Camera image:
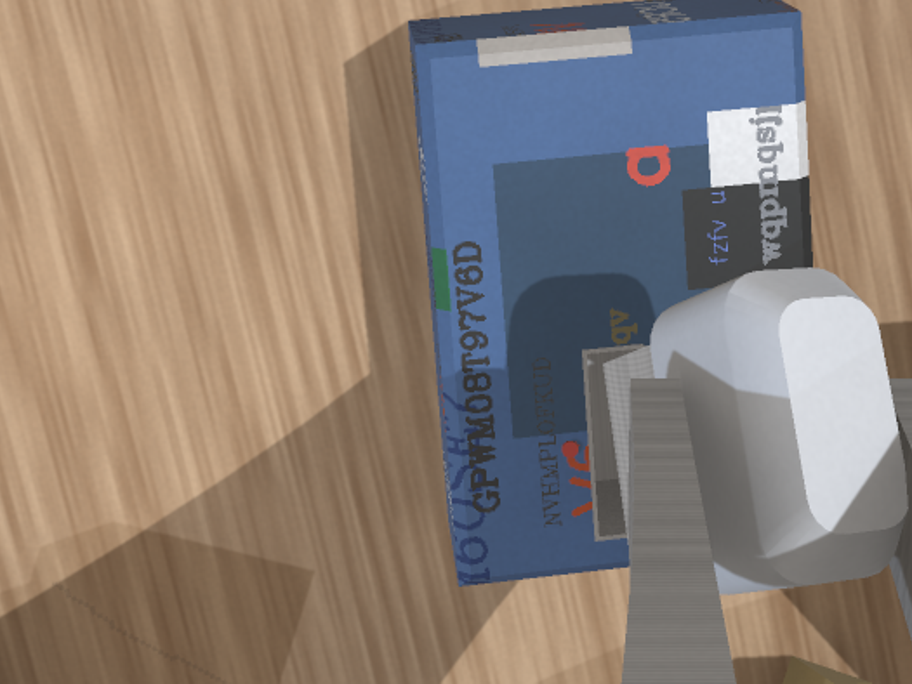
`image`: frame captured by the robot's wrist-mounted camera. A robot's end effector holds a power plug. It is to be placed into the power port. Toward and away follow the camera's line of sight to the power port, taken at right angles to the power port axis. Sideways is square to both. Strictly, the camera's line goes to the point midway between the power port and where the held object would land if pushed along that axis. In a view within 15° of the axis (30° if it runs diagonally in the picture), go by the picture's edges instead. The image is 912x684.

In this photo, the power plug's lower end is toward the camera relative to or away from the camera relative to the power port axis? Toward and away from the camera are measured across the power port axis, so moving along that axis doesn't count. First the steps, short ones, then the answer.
Leading end at [658, 462], power port at [637, 441]
Gap along the axis ≈ 14.2 mm
Pushed straight in, it lands at [637, 416]
Its miss has a component of 22.2 px toward the camera
Scale that way ≈ 7.85 px/mm
Offset = 22.2 / 7.85 = 2.8 mm
So: Toward

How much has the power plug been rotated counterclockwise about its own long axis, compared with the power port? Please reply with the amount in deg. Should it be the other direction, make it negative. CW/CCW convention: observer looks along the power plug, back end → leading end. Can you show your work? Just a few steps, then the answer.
Across its leading end, its midline runs from [643, 360] to [674, 567]
Matched to the power port, that would run from [638, 361] to [679, 566]
So it's rolled about 4° clockwise
So: -4

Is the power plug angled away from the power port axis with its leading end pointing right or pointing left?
Left

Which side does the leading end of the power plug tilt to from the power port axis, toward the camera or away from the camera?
Away
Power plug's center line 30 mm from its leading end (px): [793, 425]
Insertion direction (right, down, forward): [-0.11, -0.15, 0.98]
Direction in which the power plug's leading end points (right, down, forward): [-0.38, 0.33, 0.86]
